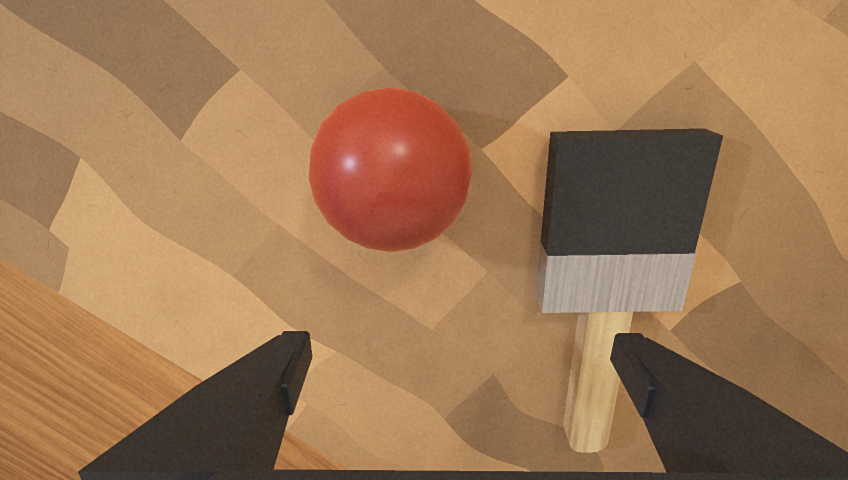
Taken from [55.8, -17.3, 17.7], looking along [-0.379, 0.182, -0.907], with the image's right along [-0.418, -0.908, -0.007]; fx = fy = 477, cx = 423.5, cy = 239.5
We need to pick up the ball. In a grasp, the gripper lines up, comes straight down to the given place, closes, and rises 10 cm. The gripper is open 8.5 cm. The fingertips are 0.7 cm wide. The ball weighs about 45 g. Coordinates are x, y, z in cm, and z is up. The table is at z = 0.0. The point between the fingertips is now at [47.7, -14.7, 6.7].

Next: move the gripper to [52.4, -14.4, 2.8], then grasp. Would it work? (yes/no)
yes
